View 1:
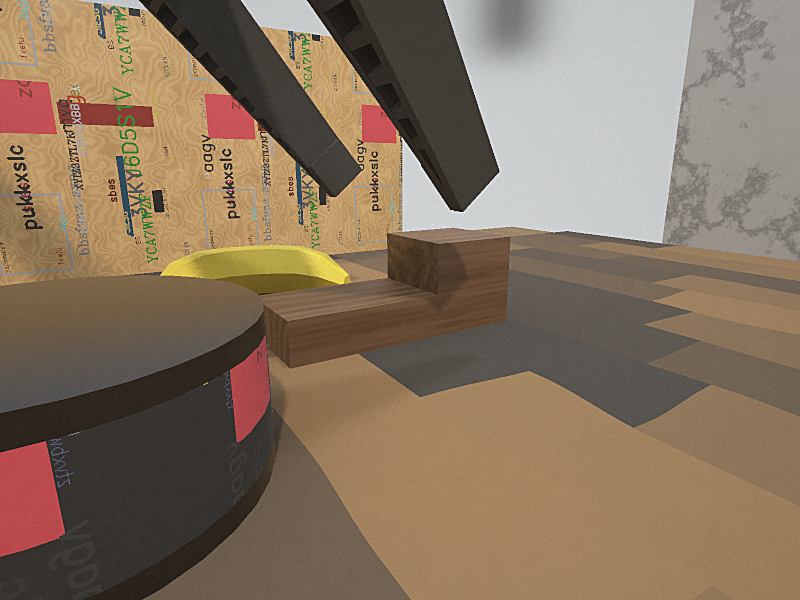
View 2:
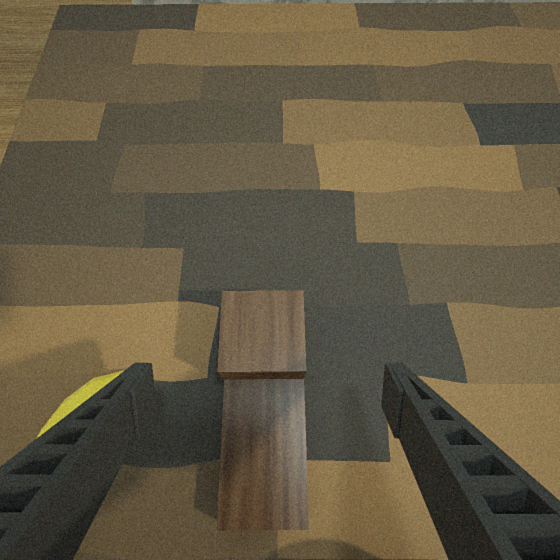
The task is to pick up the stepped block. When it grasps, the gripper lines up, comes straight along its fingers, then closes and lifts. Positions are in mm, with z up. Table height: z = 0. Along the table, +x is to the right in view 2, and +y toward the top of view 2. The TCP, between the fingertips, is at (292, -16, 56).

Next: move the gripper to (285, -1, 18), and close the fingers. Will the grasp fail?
No

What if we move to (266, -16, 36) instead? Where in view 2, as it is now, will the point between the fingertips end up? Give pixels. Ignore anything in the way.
(207, 391)

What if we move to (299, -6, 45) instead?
(288, 363)

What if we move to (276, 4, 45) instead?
(231, 337)

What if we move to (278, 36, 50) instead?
(237, 263)

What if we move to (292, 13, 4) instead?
(272, 342)
